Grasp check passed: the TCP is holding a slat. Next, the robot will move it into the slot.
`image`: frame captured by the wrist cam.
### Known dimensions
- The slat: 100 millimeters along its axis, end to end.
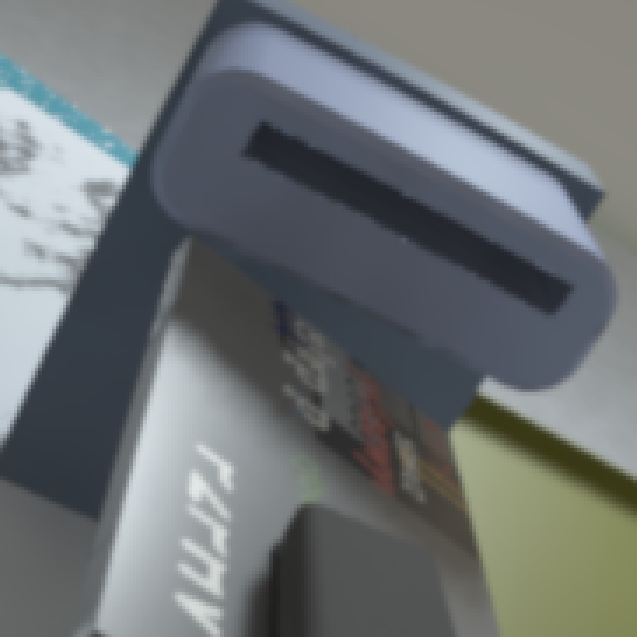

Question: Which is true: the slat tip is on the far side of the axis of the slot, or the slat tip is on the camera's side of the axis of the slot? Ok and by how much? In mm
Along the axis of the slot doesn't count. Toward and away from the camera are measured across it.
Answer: far side, 18.3 mm

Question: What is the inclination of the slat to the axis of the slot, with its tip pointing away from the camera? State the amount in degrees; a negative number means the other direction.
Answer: 2

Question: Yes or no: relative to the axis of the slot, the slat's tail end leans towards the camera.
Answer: yes

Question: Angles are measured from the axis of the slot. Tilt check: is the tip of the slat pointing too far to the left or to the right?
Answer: left

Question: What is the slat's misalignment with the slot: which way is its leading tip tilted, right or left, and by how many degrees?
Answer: Left, 2 degrees

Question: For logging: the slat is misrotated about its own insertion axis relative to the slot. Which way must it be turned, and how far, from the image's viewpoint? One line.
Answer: counterclockwise 12 degrees

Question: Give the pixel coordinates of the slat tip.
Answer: [316, 346]

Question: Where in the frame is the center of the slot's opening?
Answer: [412, 220]

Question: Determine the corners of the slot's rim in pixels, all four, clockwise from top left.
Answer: [260, 120], [574, 286], [553, 318], [241, 155]

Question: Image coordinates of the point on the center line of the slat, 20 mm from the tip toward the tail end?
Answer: [319, 401]

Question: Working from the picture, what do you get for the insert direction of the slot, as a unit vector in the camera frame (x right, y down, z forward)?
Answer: [-0.01, -0.52, 0.85]

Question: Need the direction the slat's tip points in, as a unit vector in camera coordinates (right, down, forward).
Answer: [-0.04, -0.49, 0.87]

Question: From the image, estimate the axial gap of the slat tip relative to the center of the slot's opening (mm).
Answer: 0.4 mm

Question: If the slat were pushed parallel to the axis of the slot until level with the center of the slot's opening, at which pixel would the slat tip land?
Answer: [316, 345]

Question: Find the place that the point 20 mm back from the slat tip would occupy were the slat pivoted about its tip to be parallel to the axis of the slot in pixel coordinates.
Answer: [315, 405]

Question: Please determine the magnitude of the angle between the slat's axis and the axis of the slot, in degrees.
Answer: 2°

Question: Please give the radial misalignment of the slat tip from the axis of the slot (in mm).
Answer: 23.8 mm
